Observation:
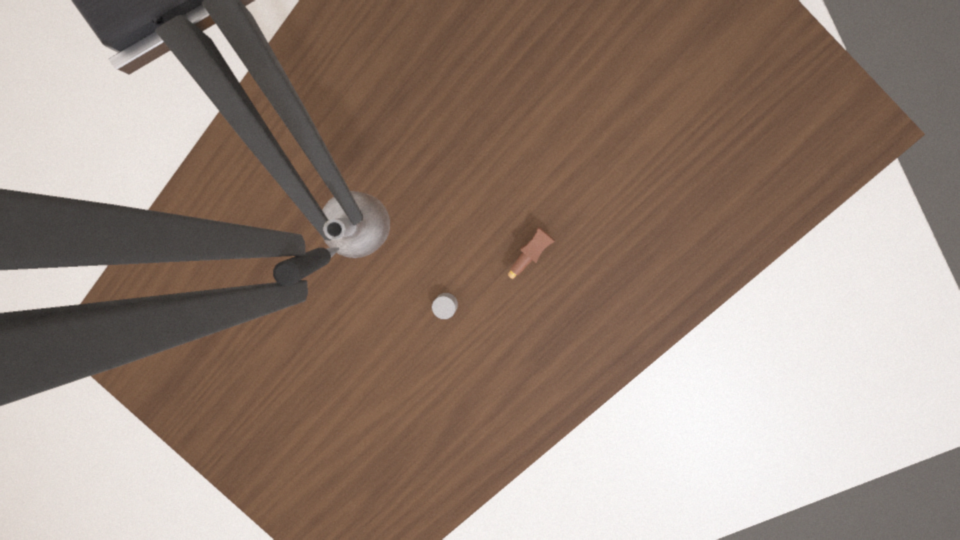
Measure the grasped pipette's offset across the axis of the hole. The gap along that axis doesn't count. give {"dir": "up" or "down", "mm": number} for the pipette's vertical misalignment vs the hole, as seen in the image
{"dir": "down", "mm": 9.2}
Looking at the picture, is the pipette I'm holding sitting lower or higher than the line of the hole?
lower
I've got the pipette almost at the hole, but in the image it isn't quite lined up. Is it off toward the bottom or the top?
bottom
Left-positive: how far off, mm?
-2.0 mm
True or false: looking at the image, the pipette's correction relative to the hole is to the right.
False
